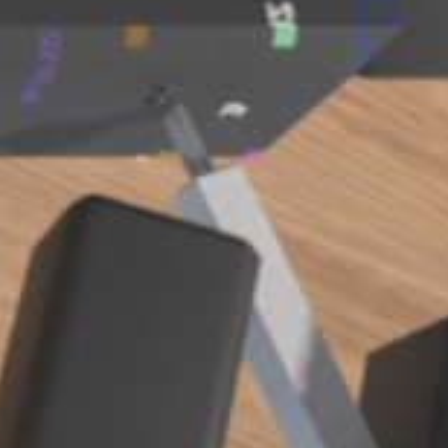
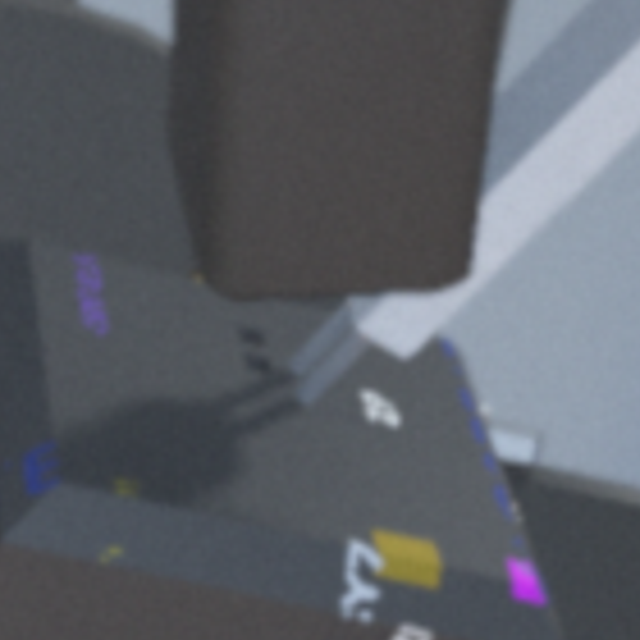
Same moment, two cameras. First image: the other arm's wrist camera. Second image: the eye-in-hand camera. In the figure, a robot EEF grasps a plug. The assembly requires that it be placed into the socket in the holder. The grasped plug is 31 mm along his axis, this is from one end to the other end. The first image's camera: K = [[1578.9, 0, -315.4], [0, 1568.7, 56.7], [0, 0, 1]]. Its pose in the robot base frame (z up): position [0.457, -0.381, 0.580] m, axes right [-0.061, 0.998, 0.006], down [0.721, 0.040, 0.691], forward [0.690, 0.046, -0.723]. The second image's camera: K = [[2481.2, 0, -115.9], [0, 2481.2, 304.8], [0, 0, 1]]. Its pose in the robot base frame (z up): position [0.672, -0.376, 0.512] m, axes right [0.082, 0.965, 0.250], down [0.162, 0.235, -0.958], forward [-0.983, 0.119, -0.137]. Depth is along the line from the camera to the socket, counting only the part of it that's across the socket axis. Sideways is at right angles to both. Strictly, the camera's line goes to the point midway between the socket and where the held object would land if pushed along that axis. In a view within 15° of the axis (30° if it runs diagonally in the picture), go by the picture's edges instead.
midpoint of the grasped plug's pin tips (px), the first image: [172, 111]
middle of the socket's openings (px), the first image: [155, 96]
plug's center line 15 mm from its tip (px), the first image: [257, 293]
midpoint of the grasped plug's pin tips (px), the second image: [298, 383]
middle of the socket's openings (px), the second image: [254, 349]
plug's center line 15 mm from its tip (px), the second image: [487, 192]
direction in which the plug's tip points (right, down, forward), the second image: [-0.58, 0.67, 0.47]
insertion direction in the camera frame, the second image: [-0.28, 0.79, 0.55]
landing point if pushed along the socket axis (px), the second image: [296, 387]
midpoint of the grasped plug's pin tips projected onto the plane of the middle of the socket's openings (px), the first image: [171, 108]

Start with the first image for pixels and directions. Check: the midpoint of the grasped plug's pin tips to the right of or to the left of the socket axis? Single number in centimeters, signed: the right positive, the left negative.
0.11

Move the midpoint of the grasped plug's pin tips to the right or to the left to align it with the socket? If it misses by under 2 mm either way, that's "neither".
neither

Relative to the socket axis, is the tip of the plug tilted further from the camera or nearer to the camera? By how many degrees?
6 degrees nearer

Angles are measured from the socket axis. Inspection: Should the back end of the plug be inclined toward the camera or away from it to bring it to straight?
The back end should be inclined 6° toward the camera.

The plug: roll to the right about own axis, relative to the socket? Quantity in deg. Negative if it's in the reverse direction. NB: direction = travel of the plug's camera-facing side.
0

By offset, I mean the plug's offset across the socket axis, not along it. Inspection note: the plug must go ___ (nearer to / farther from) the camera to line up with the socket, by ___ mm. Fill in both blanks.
Nearer to, 3.3 mm

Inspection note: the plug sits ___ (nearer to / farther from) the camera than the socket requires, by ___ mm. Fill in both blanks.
Farther from, 3.3 mm

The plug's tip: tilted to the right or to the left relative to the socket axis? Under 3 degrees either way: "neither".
left

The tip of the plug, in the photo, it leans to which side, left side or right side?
left

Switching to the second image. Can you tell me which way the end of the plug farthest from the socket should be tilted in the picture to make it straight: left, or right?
Left

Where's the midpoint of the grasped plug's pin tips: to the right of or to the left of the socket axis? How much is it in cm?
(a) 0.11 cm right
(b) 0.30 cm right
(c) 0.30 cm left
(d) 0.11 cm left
b

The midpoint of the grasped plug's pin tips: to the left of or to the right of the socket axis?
right
